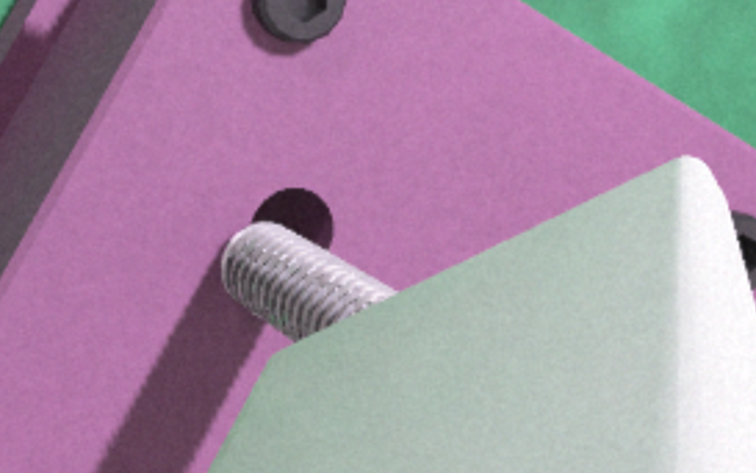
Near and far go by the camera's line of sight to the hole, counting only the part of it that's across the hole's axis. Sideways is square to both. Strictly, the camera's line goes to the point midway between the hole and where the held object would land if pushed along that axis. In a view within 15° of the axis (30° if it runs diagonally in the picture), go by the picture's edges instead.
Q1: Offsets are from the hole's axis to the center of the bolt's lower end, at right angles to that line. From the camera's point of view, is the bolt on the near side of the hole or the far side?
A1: The near side.

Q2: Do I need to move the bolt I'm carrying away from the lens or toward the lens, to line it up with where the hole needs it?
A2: I need to move it away from the lens.

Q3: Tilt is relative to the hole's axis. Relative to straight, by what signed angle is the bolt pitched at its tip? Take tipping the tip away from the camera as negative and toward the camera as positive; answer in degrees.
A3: +2.9°

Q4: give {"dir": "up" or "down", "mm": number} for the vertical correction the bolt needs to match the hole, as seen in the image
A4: {"dir": "up", "mm": 1.9}

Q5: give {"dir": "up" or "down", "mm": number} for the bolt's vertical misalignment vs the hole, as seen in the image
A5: {"dir": "down", "mm": 1.9}

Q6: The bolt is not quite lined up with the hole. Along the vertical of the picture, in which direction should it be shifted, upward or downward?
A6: Upward
